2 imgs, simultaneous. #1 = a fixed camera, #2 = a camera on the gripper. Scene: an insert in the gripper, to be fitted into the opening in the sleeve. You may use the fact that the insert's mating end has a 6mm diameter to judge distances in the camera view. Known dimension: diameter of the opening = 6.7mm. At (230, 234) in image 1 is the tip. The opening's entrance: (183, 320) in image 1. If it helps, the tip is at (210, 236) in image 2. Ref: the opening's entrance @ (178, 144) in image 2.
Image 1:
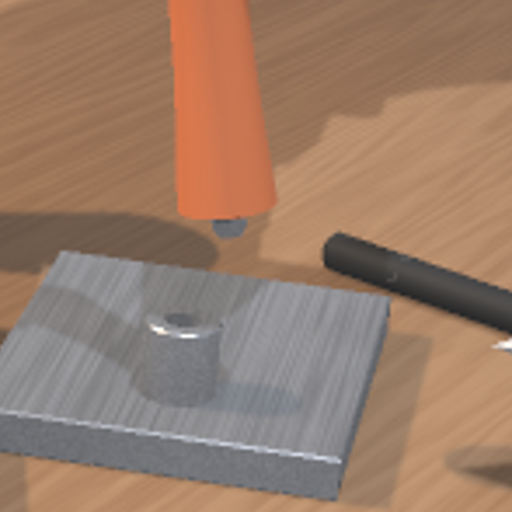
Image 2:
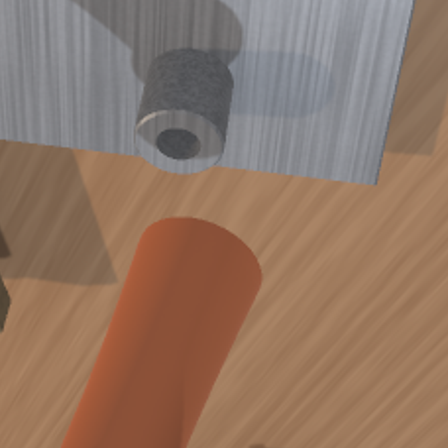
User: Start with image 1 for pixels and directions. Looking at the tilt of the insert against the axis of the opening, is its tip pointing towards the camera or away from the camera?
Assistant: towards
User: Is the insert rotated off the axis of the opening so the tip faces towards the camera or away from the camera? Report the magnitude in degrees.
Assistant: towards, 4°
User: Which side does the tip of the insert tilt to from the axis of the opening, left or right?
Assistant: right
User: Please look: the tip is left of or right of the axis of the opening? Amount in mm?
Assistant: right, 6.7 mm
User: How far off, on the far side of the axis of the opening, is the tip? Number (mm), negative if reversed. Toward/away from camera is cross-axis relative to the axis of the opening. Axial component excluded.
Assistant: -0.6
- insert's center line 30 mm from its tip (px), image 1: (214, 64)
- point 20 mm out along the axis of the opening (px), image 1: (193, 212)
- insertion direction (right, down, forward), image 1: [-0.08, 0.92, 0.39]
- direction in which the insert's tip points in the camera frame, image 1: [0.09, 0.94, 0.32]
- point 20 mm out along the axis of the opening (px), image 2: (159, 250)
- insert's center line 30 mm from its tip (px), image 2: (137, 413)
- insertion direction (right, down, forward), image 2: [0.12, -0.67, 0.74]
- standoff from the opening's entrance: 16.8 mm
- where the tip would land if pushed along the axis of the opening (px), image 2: (223, 148)
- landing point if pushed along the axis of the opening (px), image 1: (221, 324)
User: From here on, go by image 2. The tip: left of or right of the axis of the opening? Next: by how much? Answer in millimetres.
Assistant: right, 6.7 mm
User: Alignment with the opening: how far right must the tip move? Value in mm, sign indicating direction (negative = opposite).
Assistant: -6.7
